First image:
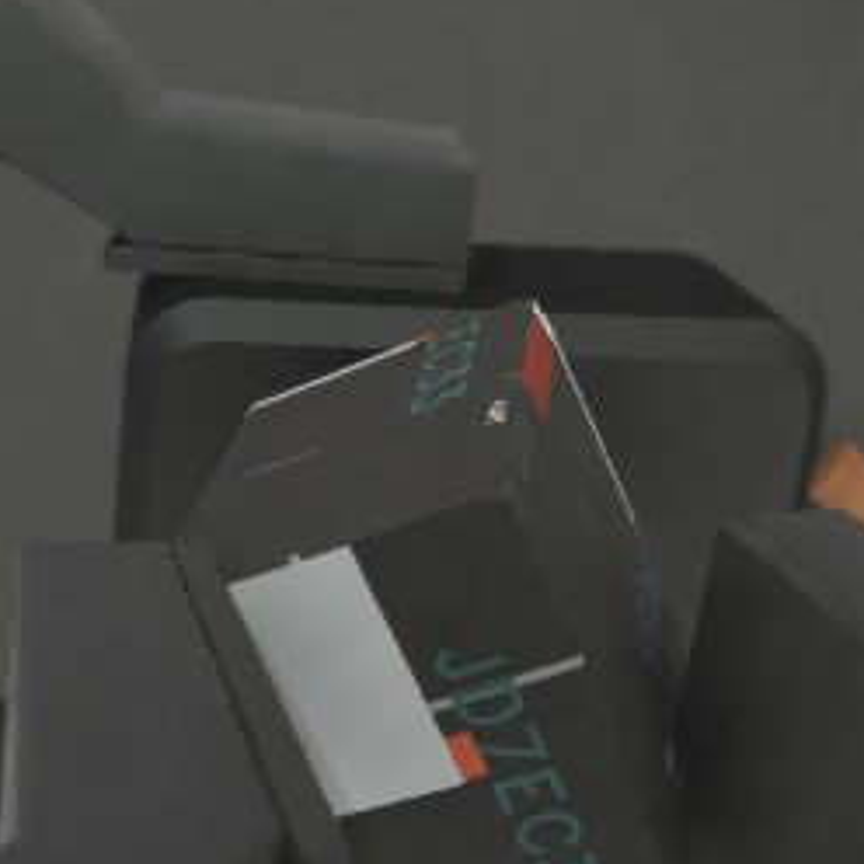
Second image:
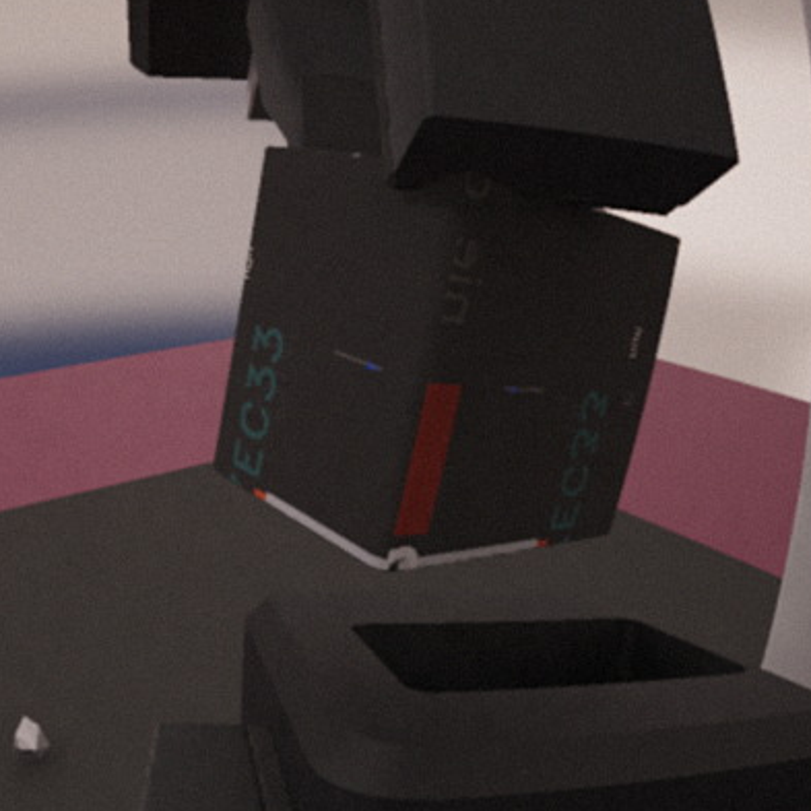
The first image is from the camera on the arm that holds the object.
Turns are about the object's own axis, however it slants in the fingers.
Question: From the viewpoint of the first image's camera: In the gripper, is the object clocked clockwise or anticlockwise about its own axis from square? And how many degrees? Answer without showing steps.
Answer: anticlockwise, 34 degrees
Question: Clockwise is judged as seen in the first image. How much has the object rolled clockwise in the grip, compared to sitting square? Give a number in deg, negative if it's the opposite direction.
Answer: -34
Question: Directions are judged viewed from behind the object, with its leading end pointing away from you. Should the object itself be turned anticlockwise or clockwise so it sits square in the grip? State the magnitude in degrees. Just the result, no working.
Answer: clockwise, 34 degrees
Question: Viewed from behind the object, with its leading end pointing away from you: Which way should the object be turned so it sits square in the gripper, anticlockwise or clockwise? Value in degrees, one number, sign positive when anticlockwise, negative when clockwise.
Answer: -34
